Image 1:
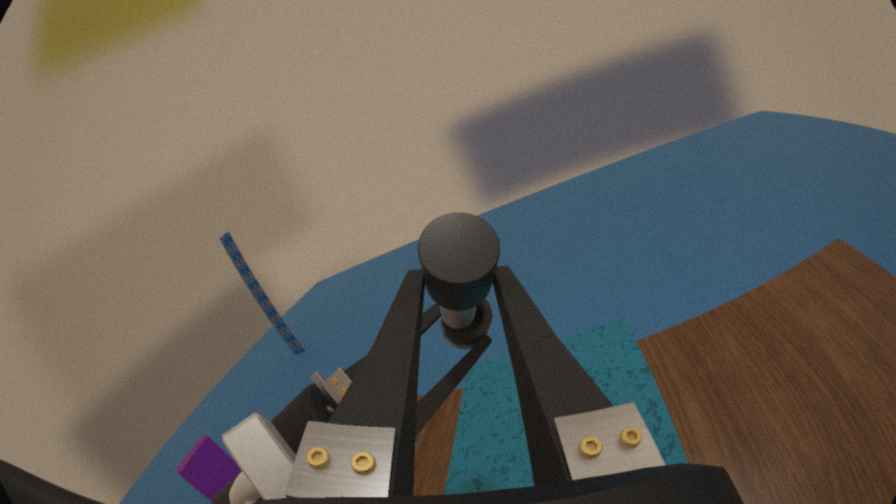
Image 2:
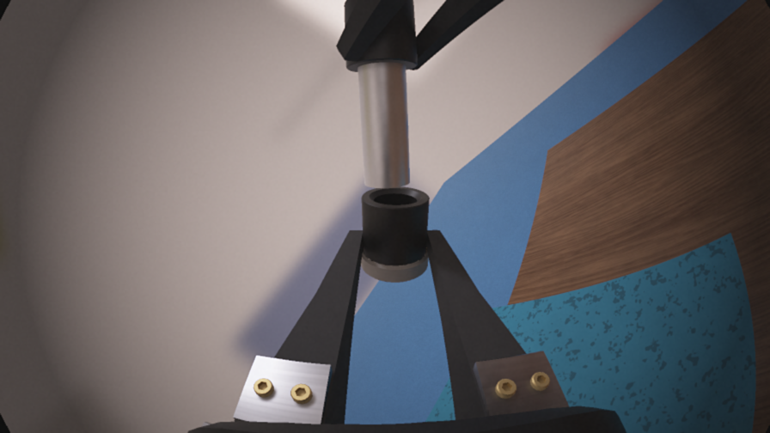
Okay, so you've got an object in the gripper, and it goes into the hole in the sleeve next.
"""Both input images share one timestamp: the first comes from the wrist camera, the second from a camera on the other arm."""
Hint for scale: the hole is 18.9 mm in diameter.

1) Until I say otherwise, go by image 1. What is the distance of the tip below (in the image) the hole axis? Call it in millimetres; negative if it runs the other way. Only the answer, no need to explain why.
0.2
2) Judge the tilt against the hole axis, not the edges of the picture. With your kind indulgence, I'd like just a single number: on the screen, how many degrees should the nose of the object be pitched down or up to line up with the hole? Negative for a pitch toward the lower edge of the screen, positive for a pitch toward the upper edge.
+4°
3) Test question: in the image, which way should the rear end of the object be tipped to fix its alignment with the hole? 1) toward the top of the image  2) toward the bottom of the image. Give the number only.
2
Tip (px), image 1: x=457, y=312
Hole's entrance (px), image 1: x=466, y=314
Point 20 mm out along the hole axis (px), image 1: x=468, y=306
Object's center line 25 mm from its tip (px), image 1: x=458, y=297
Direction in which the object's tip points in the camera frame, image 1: [0.01, 0.47, 0.88]
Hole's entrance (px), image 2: x=395, y=195
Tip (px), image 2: x=387, y=182
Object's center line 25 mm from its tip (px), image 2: x=384, y=121
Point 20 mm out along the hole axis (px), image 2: x=396, y=149
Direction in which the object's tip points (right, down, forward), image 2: [0.04, 0.94, 0.35]
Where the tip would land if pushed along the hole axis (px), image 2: x=387, y=198
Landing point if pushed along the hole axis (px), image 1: x=457, y=315
